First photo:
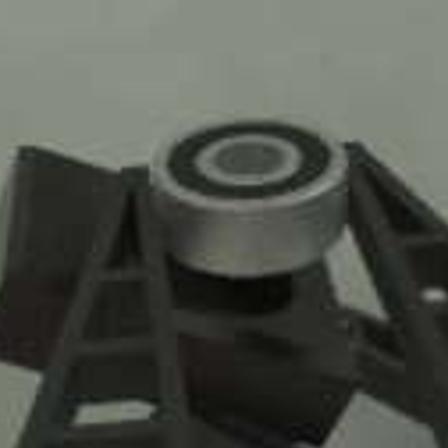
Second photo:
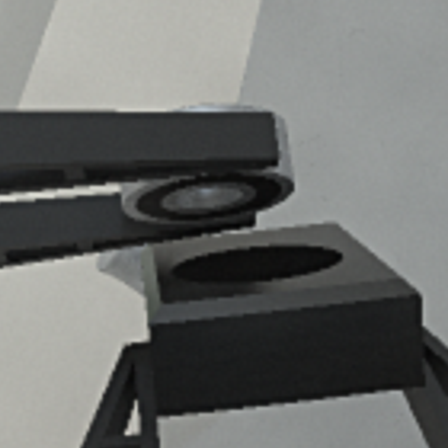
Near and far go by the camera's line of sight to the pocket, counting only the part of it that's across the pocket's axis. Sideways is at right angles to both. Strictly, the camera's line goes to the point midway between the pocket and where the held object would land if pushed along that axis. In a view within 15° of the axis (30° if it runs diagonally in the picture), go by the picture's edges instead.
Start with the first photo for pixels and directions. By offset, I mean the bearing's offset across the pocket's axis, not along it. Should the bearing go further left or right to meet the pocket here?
left

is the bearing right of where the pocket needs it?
yes

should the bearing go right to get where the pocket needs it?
no

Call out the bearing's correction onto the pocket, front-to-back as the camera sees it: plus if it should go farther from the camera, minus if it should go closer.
+6.1 mm

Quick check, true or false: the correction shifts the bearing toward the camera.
False

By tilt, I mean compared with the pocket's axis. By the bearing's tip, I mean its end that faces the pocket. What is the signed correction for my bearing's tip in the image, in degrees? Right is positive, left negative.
-24°
